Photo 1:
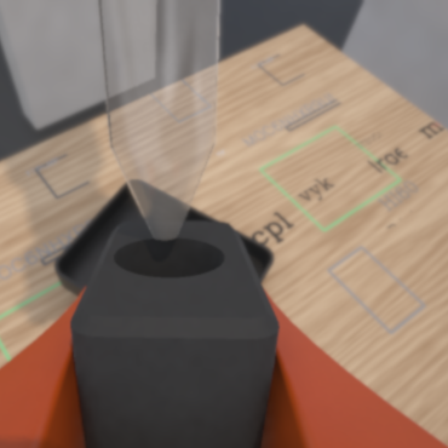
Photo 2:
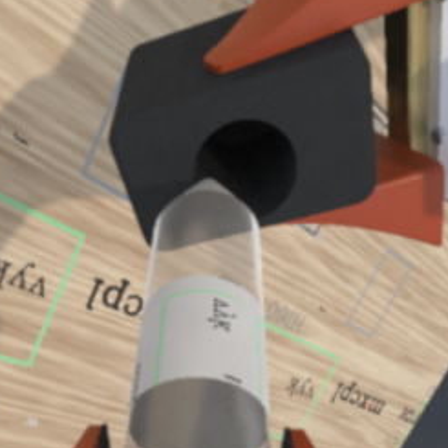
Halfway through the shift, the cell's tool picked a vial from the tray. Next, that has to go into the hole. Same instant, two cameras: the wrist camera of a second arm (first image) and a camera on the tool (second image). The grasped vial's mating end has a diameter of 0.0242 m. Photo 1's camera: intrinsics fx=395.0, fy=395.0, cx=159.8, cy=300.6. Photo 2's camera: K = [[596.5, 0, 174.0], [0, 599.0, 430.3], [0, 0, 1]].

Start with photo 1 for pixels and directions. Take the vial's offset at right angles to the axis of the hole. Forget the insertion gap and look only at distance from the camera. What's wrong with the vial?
Too far from the camera.
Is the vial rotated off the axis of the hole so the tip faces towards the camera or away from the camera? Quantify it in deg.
2 degrees towards
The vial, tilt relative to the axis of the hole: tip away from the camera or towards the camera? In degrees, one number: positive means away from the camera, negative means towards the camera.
-2
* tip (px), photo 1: (165, 236)
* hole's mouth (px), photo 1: (169, 255)
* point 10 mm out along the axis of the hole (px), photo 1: (169, 212)
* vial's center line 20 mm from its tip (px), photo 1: (163, 152)
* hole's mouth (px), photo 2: (244, 173)
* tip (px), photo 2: (208, 190)
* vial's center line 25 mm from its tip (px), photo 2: (205, 248)
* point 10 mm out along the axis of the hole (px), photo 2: (246, 193)
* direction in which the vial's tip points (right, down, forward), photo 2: [0.06, -0.77, 0.63]
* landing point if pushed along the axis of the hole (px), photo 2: (208, 187)
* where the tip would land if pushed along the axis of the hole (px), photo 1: (165, 241)
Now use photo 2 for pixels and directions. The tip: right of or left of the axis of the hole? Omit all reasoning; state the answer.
left
